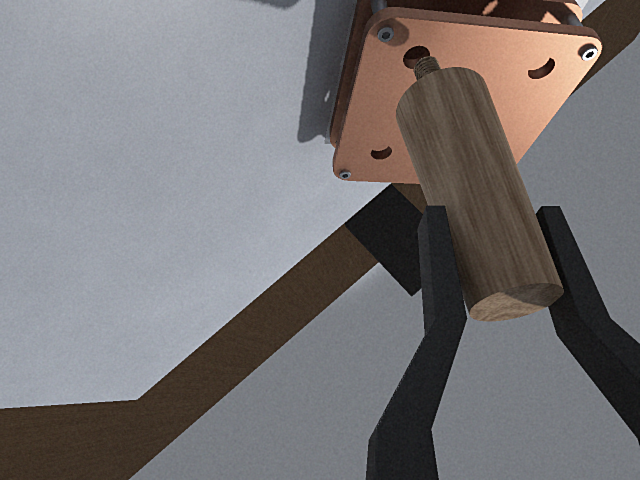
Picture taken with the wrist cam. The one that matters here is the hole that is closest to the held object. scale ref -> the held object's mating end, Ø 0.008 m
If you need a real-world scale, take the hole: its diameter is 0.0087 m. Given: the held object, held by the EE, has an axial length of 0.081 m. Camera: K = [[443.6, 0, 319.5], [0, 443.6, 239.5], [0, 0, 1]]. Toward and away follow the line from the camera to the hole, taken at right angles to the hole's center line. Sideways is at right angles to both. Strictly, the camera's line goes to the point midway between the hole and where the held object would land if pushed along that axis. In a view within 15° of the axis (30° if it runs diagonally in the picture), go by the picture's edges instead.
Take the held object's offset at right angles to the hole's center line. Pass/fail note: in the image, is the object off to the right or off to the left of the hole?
Off to the right
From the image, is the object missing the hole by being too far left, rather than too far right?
No
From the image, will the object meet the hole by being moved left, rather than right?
Yes
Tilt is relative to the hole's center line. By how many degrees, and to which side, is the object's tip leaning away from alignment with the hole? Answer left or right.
3 degrees, left
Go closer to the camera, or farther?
Farther.
